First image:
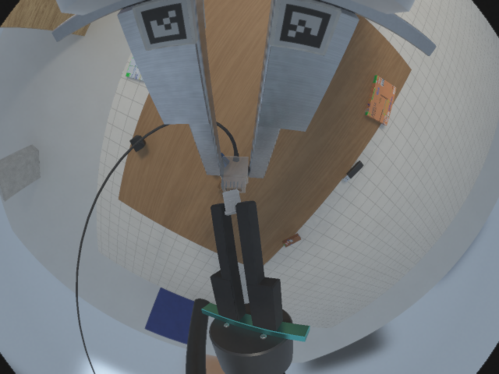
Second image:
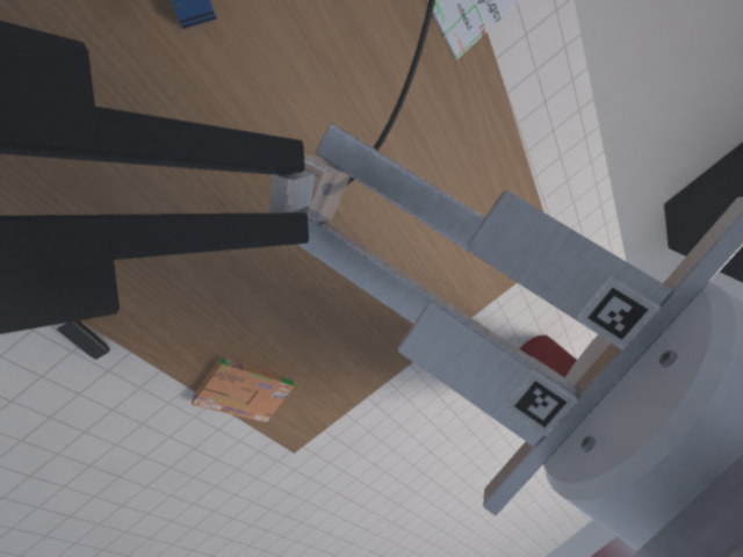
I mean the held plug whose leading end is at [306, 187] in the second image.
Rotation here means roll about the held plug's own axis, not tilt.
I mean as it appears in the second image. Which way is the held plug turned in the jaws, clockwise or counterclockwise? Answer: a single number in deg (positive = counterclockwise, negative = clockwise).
-21.9
